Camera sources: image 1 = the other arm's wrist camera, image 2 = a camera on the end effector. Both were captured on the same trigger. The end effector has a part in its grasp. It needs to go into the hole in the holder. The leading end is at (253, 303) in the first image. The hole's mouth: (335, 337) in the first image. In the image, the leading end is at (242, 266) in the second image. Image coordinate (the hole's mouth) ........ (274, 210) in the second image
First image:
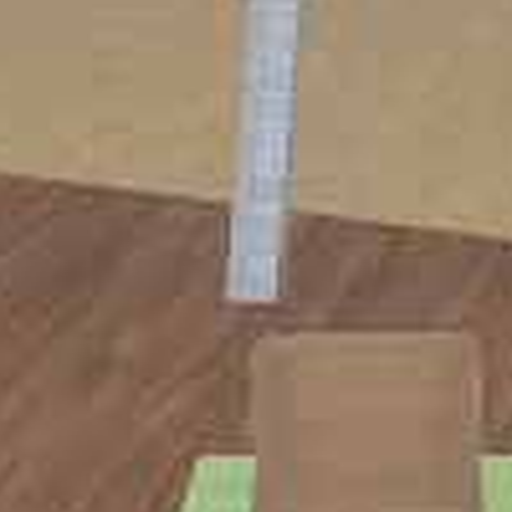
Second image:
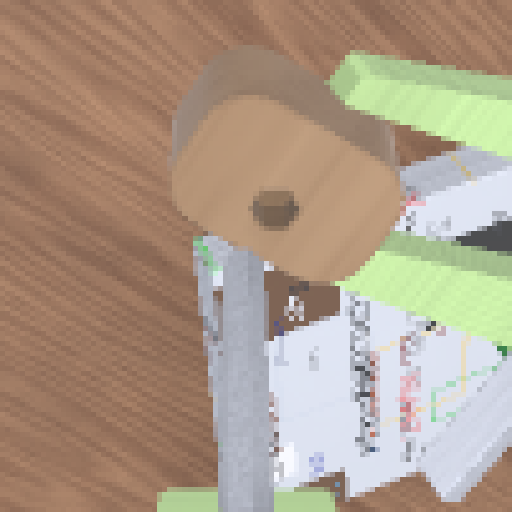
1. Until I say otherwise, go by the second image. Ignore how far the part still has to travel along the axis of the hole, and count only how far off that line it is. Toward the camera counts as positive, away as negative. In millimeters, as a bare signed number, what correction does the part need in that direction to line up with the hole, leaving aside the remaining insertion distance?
6.2
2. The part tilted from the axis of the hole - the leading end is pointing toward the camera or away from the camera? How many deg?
Away, 6°
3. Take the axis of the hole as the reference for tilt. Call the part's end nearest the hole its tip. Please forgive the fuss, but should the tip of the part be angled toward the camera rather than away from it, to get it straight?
Yes
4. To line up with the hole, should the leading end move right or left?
Right
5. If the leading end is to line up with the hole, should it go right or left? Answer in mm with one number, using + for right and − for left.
4.1
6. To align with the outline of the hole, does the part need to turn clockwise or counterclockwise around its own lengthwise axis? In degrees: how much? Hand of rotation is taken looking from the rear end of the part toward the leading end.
Hard to tell from this view: somewhere between 28° clockwise and 0°. I'd look again from closer, or from another side.
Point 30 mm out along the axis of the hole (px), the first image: (330, 9)
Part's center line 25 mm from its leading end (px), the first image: (275, 33)
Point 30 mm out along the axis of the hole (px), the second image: (279, 339)
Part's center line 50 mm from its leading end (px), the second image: (245, 472)
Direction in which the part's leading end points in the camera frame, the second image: [-0.02, -0.43, 0.90]
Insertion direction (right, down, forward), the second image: [-0.02, -0.52, 0.85]
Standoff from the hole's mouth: 3.2 mm
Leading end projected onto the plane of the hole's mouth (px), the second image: (242, 253)
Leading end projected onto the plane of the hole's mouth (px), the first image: (254, 338)
